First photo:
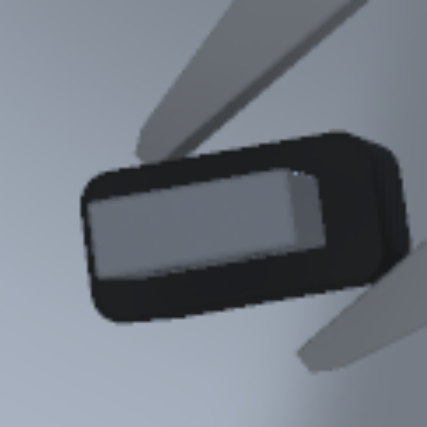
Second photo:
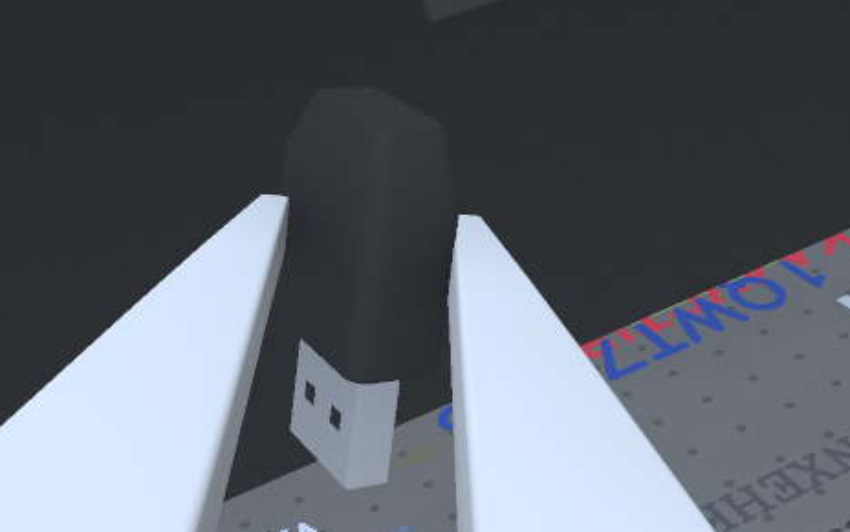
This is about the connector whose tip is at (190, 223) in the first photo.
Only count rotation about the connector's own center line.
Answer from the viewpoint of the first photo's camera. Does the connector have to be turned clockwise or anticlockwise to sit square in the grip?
Anticlockwise
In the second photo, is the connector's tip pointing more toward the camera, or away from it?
Away
